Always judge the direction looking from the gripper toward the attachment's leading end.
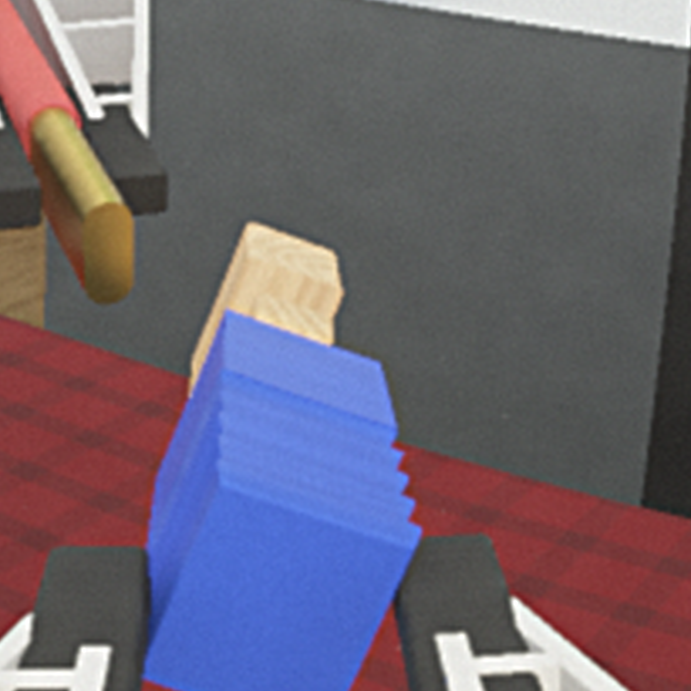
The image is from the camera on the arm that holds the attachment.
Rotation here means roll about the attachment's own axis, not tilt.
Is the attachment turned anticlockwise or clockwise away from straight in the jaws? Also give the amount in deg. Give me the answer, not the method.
clockwise, 23°
